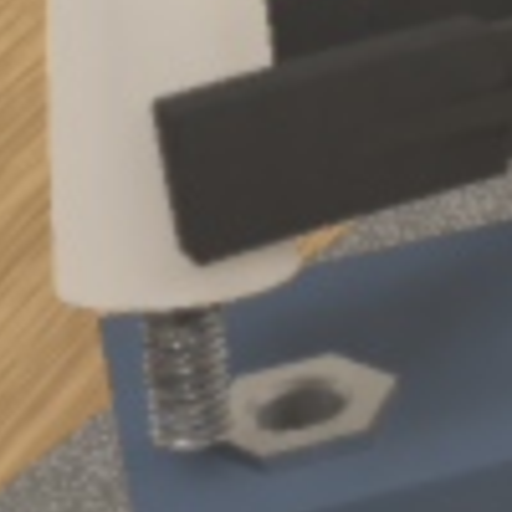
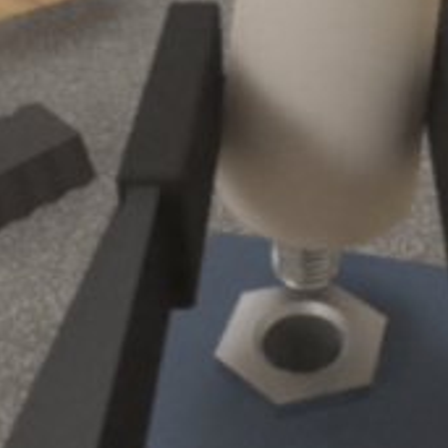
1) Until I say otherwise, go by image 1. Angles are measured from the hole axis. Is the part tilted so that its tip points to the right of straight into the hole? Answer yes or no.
no
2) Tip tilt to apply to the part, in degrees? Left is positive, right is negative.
-7°
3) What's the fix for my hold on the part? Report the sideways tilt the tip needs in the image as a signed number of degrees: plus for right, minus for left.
7°
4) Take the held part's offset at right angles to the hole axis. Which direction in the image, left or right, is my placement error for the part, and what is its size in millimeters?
Left, 13.1 mm
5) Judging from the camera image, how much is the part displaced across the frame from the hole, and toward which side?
13.1 mm toward the left
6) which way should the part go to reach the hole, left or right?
right
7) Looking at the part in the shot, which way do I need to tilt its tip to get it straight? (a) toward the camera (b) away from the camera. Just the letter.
b
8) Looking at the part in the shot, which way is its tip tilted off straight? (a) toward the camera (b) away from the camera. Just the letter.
a
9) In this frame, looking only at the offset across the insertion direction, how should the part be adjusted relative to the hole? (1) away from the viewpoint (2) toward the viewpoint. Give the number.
1
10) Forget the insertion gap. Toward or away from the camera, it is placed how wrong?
Too much toward the camera
